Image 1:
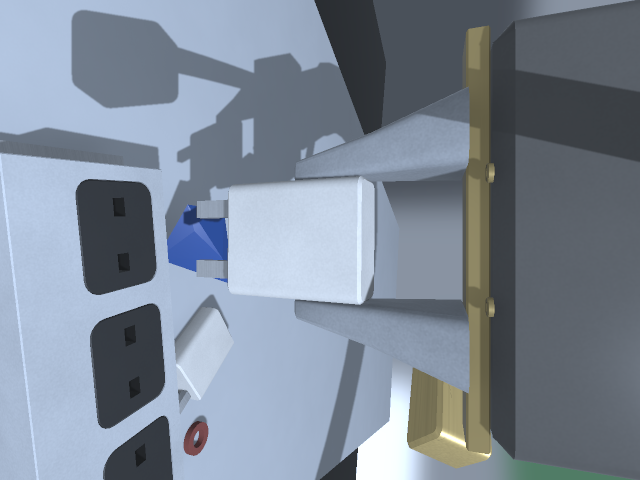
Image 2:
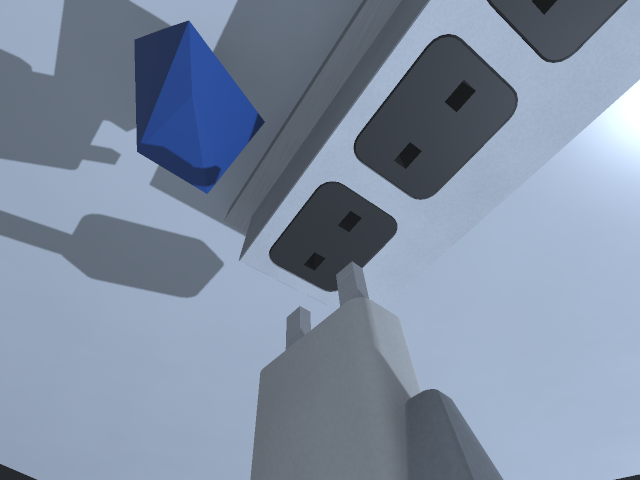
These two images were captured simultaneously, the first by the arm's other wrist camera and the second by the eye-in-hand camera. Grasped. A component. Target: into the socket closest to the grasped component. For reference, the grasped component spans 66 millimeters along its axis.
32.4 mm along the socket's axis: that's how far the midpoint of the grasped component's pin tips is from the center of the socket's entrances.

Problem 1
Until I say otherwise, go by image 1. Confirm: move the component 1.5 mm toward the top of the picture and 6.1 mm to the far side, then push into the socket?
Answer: No. That move goes the wrong way. Tilt the component's tail end 3° to the far side, pivoting on its leading end. Twist it 6° counterclockwise, as seen from its tail end. Move the component 1.5 mm toward the top of the picture and 6.1 mm to the near side. Then guide it straight in.
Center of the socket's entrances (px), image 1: (121, 235)
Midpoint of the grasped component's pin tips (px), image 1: (199, 238)
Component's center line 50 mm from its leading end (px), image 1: (320, 239)
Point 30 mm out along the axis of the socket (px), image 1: (182, 235)
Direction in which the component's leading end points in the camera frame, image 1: [-0.92, -0.01, 0.40]
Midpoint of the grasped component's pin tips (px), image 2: (322, 292)
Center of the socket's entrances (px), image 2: (331, 242)
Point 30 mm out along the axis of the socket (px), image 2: (334, 299)
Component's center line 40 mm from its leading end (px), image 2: (333, 436)
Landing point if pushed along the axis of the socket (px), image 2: (321, 231)
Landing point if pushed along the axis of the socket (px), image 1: (134, 238)
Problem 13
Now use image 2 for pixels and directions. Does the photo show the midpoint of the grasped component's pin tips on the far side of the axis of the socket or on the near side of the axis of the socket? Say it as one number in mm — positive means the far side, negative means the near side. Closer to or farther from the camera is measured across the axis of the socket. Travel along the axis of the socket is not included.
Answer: -5.2
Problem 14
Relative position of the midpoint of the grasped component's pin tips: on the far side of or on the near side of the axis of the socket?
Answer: Near side
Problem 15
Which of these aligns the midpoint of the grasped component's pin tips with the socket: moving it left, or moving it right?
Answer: Right
